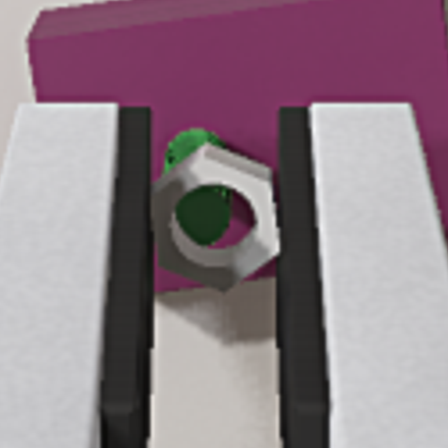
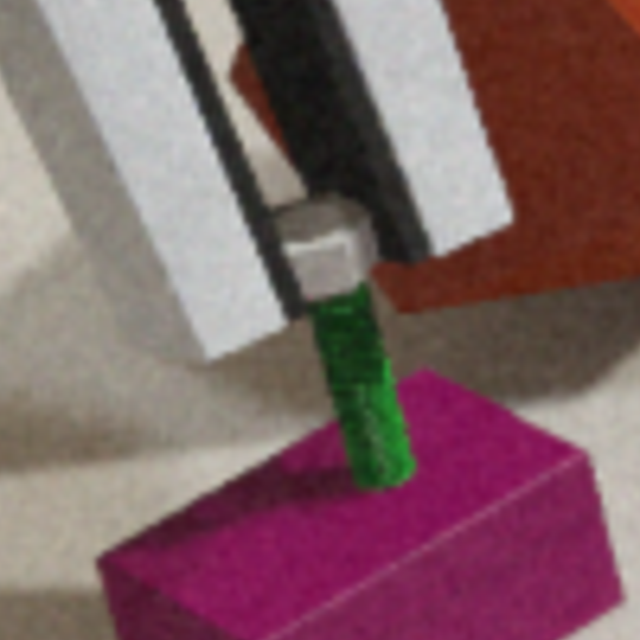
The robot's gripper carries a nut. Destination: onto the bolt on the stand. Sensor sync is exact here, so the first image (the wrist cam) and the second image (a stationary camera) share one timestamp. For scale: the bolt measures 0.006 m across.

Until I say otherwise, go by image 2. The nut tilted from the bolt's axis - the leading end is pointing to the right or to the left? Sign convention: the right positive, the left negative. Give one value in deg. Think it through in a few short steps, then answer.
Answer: Leading end at (318, 273)
10 mm back along its center line: (297, 176)
If it were straight, that would be at (293, 178)
The difference has a component of 3.8 px to the right
At about 11.43 px/mm, that's 3.8 / 11.43 = 0.3 mm
Its back end leans asin(0.3 / 10) = 2° that way, so its leading end points to the left
Final answer: -2
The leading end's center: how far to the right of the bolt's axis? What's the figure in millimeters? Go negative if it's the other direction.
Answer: -1.1
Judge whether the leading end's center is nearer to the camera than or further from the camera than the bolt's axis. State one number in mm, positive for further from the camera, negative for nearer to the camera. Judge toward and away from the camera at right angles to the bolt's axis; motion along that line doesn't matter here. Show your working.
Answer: Image 2: leading end at (318, 273), bolt at (336, 293)
Image 1: leading end at (216, 208), bolt at (194, 215)
Let g be the gap along the axis, d the offset away from image 2's camera, and s the offset to the right in image 2
s ≈ -1.1 mm
In image 2 it looks 2.2 mm out along the axis: 0.87 g + 0.5 d = 2.2
In image 1 it looks -0.6 mm out along the axis: 0.26 g + 0.92 d - 0.31 s = -0.6
Solving: g = 3.7 mm, d = -2.1 mm
Final answer: -2.1
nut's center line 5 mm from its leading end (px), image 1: (214, 224)
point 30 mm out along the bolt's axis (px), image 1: (190, 330)
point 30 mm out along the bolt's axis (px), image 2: (260, 5)
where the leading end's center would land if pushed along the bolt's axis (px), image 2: (327, 307)
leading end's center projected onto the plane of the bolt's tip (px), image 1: (216, 196)
